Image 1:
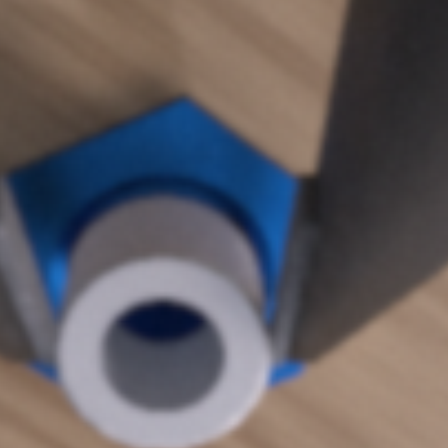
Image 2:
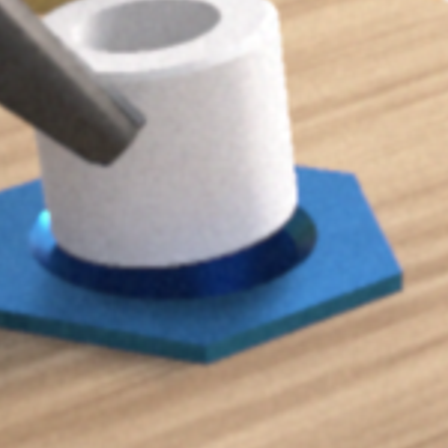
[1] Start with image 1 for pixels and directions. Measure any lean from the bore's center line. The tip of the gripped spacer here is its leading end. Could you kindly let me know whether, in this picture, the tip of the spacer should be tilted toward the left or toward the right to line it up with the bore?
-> The tip should be tilted toward the left.

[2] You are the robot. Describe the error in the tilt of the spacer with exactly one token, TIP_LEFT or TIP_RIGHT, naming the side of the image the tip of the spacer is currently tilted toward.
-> TIP_RIGHT

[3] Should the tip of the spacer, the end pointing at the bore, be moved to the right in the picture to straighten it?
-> No

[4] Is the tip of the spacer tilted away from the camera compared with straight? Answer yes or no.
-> yes
